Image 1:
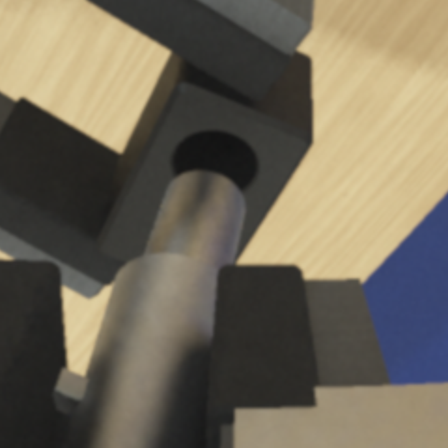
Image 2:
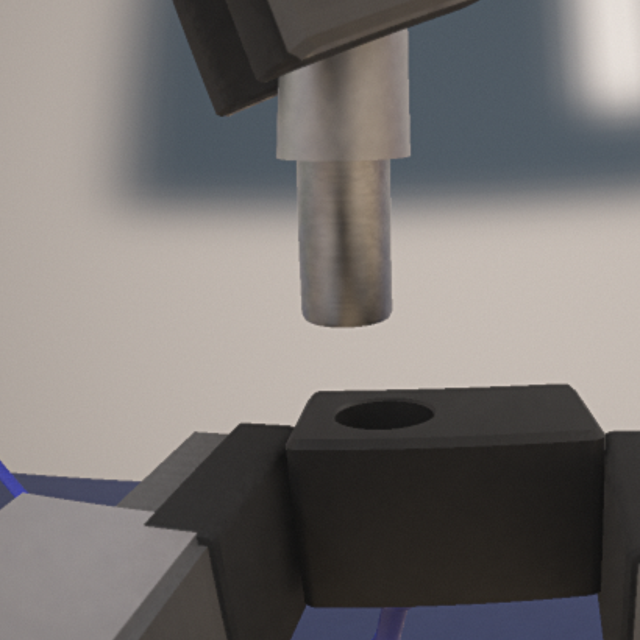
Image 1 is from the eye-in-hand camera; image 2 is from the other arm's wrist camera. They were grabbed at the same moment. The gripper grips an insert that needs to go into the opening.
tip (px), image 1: (205, 201)
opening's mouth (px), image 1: (214, 166)
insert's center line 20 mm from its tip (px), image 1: (175, 308)
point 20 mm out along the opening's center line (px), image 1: (202, 261)
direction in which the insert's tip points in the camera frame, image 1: [0.14, -0.48, 0.87]
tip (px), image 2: (347, 315)
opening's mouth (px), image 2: (384, 412)
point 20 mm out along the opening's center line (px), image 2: (377, 253)
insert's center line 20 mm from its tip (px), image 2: (343, 146)
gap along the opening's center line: 12.8 mm
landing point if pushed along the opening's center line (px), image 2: (353, 417)
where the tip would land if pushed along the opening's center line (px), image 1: (213, 143)

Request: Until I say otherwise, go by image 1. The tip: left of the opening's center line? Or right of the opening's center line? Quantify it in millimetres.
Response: 0.6 mm left

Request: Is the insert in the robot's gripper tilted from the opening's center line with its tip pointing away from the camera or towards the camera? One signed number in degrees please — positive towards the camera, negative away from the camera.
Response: -0.7

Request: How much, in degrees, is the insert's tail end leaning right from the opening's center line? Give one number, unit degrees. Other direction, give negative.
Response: -5.3

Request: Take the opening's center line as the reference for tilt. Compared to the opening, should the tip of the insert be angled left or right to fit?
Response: Left.

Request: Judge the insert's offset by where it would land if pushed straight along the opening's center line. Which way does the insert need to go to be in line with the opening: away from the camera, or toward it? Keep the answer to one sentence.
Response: It needs to go away from the camera.

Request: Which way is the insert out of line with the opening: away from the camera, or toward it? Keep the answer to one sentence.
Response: It is out of line toward the camera.

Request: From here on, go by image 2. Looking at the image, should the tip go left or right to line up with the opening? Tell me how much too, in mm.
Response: 3.9 mm right

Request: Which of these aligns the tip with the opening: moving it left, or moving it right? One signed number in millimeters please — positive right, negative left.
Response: 3.9
